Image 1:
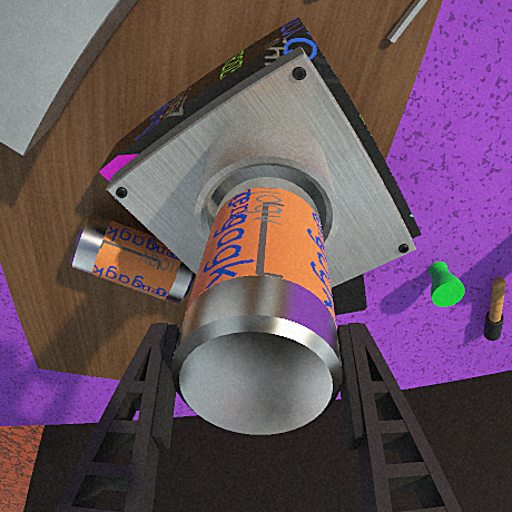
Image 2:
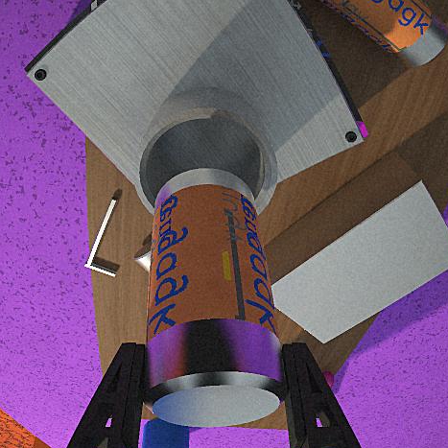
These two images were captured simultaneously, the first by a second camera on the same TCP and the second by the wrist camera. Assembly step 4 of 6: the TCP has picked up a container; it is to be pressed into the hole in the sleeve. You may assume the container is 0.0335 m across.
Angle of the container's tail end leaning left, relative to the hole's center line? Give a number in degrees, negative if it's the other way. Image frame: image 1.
3
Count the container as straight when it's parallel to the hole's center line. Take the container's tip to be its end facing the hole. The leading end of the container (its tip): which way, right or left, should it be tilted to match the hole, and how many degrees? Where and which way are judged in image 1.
Left, 3°
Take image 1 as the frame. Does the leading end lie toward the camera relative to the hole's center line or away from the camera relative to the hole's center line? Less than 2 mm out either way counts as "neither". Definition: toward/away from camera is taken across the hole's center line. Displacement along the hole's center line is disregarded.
toward
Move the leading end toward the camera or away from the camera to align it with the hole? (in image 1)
away
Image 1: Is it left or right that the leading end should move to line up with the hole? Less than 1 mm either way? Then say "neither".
neither
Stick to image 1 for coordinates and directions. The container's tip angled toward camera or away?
away
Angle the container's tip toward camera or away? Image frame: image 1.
toward
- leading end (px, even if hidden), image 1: (267, 223)
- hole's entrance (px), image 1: (266, 221)
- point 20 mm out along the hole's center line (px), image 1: (267, 258)
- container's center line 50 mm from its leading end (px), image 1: (260, 321)
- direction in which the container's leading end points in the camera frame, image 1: [0.05, -0.62, 0.78]
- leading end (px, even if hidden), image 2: (204, 205)
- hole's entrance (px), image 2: (205, 176)
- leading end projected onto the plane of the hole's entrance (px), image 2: (205, 191)
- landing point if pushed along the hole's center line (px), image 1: (267, 206)
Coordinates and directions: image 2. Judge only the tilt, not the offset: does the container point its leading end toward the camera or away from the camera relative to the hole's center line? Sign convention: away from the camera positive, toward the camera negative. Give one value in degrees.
-9
